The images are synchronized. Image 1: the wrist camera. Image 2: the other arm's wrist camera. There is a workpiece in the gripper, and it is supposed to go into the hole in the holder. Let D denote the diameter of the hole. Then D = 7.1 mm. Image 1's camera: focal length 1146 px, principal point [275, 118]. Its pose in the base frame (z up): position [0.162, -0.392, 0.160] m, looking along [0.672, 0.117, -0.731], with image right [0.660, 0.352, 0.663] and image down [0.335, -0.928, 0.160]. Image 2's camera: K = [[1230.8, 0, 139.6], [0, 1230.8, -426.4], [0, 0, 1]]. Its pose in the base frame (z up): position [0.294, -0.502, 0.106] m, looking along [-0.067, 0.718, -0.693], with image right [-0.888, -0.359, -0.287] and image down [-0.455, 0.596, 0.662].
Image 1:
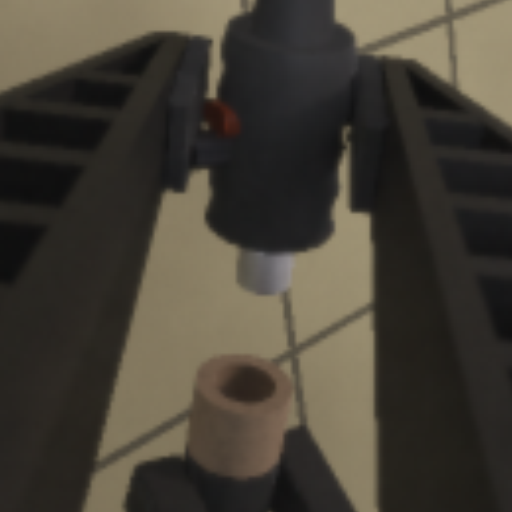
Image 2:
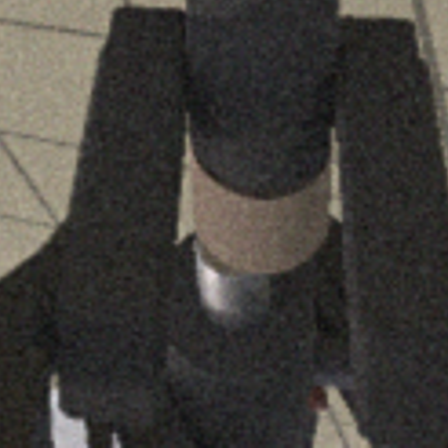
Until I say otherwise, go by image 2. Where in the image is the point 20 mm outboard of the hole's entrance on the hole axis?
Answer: [259, 354]
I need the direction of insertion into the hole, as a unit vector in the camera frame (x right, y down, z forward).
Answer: [-0.04, -0.88, -0.47]
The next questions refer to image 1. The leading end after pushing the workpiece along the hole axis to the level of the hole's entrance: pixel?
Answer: [249, 359]
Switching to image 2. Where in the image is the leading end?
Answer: [230, 243]
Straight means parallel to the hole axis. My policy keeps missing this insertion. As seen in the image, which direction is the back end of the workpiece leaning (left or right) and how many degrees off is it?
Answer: Right, 2 degrees
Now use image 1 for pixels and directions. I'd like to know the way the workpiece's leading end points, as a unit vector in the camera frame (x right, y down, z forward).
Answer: [-0.10, 0.91, 0.39]
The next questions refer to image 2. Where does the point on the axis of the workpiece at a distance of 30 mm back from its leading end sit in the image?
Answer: [245, 426]
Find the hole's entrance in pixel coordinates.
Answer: [260, 206]
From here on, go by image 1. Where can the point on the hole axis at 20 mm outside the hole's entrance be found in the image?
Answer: [271, 227]
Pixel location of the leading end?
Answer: [262, 281]
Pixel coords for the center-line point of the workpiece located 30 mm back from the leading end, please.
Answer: [291, 26]
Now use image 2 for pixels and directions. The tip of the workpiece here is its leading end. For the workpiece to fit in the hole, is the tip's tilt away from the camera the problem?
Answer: No
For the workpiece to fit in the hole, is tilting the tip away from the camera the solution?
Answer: Yes
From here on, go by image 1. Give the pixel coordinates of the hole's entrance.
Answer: [244, 383]
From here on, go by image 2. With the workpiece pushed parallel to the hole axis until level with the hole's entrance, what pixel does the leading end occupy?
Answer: [230, 162]
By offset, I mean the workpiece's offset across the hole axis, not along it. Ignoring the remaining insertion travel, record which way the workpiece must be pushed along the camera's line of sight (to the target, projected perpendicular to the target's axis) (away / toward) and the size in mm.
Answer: Toward, 4 mm
